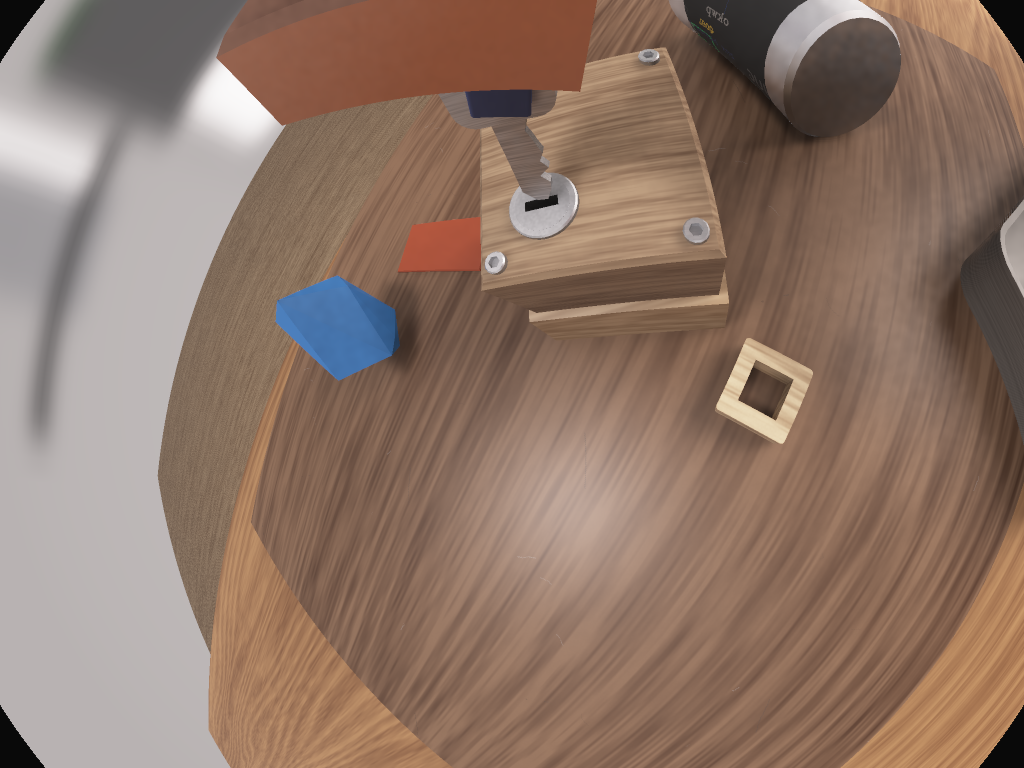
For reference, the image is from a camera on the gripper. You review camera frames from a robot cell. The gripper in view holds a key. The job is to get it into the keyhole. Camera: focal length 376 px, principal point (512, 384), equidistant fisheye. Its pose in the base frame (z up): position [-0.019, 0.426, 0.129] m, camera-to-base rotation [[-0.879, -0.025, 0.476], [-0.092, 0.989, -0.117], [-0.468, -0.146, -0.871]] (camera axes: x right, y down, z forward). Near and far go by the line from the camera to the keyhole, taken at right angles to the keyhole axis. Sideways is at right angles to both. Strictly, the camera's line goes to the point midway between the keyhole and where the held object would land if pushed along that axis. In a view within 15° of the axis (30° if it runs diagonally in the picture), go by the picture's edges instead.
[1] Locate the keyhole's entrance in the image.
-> (541, 203)

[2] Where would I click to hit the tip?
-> (543, 196)

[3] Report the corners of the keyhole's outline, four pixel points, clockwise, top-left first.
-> (524, 202), (557, 194), (558, 204), (525, 212)

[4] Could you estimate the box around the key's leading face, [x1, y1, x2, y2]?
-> [538, 192, 549, 200]

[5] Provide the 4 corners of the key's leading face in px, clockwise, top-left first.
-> (539, 193), (549, 192), (548, 198), (538, 200)

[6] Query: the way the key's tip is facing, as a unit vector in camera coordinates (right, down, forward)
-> [0.34, 0.33, 0.88]

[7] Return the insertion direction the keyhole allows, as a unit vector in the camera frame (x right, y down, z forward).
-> [0.47, 0.00, 0.88]

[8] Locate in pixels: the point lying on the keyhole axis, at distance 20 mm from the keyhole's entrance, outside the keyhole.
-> (497, 161)

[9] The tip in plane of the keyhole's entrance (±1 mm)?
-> yes

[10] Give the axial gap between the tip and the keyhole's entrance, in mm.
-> 0.7 mm

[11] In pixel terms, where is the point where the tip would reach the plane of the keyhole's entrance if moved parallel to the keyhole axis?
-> (544, 197)

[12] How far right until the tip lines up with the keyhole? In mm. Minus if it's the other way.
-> -1.6

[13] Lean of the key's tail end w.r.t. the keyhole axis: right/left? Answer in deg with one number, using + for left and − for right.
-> -17

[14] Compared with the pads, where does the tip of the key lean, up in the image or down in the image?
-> down

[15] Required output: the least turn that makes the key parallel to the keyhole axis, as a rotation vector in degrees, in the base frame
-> [-20, 6, -1]

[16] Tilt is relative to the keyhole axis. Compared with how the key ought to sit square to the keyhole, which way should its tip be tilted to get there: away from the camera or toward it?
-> Away from the camera

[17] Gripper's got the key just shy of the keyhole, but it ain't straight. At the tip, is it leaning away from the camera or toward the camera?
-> Toward

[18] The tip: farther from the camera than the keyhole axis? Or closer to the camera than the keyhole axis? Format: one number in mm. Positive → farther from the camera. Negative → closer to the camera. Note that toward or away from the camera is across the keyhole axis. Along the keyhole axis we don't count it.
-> 0.6

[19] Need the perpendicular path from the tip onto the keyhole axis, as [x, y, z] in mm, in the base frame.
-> [0.9, 1.4, -0.2]
